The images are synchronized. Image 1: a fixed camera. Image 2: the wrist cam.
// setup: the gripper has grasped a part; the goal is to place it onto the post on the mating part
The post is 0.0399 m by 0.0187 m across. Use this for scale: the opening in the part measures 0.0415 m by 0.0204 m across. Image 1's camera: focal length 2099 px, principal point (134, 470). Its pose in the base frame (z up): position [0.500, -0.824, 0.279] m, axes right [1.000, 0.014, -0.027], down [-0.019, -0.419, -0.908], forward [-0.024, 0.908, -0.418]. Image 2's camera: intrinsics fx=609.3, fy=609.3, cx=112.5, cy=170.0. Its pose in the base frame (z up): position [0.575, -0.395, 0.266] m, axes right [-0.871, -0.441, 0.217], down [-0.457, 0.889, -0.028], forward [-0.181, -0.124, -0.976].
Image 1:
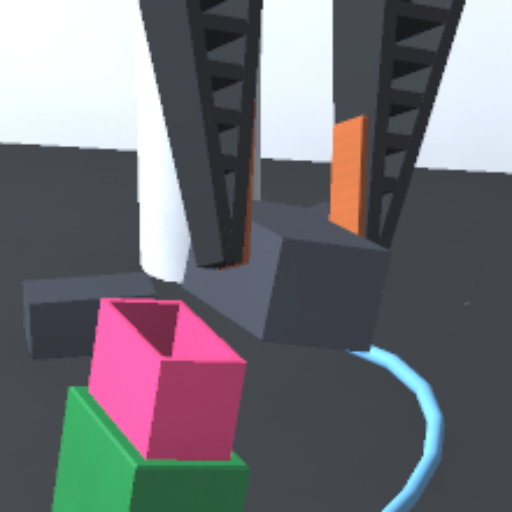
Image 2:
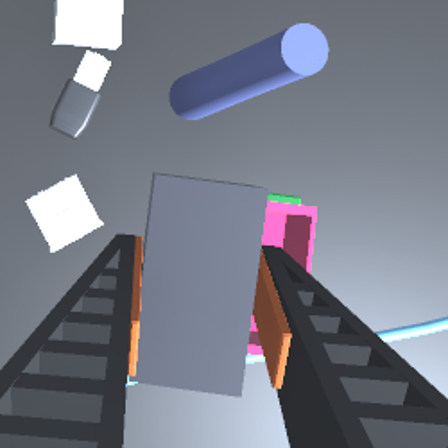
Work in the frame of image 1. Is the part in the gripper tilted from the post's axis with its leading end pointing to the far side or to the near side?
near side
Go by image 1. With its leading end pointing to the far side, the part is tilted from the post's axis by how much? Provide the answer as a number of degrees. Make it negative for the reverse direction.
-6
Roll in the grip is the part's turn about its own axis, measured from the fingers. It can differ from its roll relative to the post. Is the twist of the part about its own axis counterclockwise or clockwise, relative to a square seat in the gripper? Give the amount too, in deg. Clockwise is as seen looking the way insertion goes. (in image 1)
3° clockwise
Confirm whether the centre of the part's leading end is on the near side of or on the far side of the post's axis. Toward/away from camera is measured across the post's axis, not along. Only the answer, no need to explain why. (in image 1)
far side
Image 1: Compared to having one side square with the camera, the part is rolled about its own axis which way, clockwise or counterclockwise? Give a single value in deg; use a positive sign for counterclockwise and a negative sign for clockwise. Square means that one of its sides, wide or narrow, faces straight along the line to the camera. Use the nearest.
+26
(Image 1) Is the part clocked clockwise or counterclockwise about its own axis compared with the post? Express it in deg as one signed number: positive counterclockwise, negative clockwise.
0
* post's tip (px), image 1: (171, 329)
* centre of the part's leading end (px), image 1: (272, 319)
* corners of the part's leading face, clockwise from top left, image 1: (181, 288), (282, 299), (369, 353), (261, 341)
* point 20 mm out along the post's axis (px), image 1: (185, 238)
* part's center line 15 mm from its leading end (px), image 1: (286, 251)
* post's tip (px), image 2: (273, 278)
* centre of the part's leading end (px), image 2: (189, 268)
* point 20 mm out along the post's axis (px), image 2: (301, 289)
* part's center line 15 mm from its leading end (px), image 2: (195, 280)
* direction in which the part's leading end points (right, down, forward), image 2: [0.04, -0.02, 1.00]
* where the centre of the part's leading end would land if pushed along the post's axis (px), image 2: (187, 267)
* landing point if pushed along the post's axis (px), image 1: (270, 332)
